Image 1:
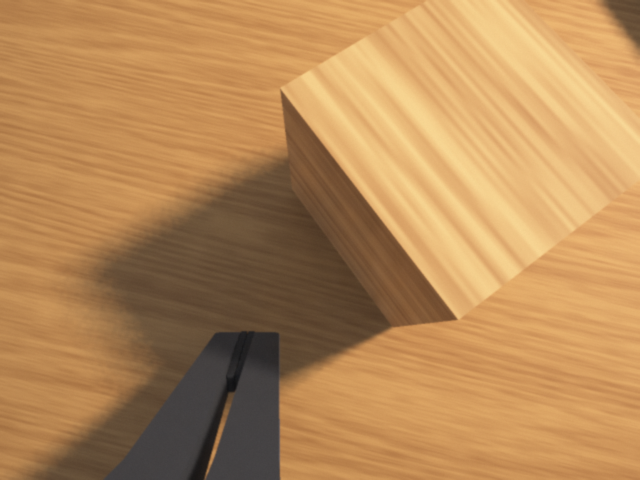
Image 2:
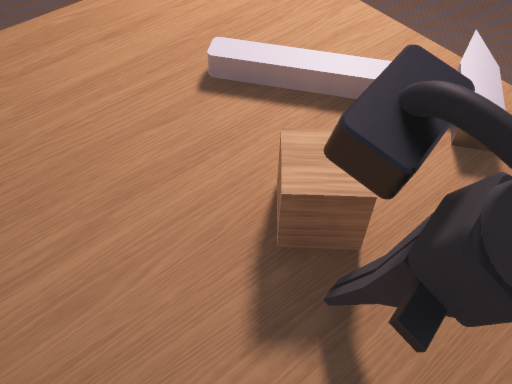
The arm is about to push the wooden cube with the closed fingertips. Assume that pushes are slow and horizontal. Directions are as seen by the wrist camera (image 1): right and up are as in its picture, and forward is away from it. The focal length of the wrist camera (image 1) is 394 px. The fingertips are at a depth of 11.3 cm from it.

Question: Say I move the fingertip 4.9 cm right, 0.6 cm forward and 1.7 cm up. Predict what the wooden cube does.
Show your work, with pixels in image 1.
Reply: The push goes from (248, 338) to (414, 275).
In image 1, it goes mostly right.
The center of mass is at (432, 176). Projected to the push's height, it's at (414, 200).
The push's line passes below the center of mass.
Pushing right, below the center of mass, turns it counterclockwise.
Answer: It slides, and turns counterclockwise by about 25° (seen from above).
